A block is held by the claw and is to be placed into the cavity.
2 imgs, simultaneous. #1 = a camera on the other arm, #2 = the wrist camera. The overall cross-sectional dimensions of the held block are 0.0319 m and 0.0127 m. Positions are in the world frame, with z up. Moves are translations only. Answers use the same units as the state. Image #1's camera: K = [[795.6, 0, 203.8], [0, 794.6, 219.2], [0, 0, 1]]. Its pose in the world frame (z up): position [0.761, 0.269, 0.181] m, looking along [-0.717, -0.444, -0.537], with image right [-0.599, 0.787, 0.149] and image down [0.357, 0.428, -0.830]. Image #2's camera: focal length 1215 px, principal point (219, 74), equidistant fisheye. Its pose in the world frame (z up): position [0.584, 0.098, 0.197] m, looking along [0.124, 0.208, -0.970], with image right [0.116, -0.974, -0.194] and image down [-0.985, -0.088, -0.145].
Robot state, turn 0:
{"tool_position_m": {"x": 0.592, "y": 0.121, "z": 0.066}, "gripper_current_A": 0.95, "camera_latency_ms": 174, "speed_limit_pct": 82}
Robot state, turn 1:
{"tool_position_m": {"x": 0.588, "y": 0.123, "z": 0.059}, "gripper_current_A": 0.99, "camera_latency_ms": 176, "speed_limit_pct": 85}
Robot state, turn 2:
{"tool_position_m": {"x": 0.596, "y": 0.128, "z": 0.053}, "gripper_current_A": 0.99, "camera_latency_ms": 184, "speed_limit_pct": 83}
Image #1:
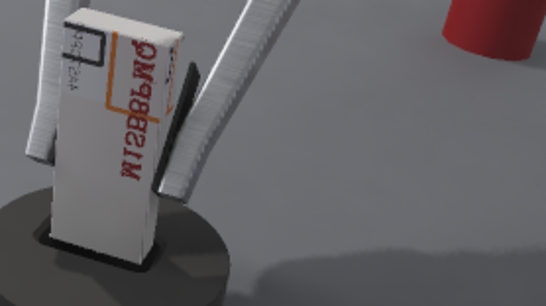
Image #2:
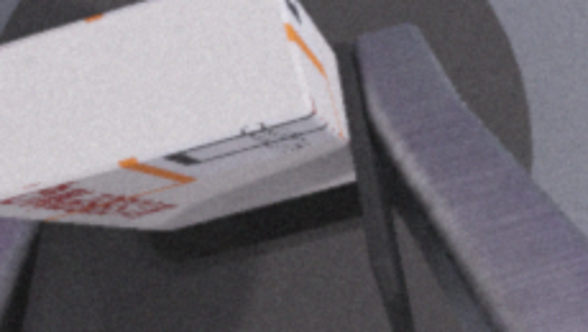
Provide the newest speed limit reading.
83%
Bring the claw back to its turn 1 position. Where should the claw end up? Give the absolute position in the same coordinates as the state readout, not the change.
{"x": 0.588, "y": 0.123, "z": 0.059}
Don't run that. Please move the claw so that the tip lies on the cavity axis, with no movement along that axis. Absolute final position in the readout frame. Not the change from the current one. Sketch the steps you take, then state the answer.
Now at {"x": 0.596, "y": 0.128, "z": 0.053}
Move by {"x": -0.001, "y": -0.001, "z": 0.000}
x: 0.596 - 0.001 = 0.595
y: 0.128 - 0.001 = 0.127
z: 0.053 + 0.000 = 0.053
=> {"x": 0.595, "y": 0.127, "z": 0.053}
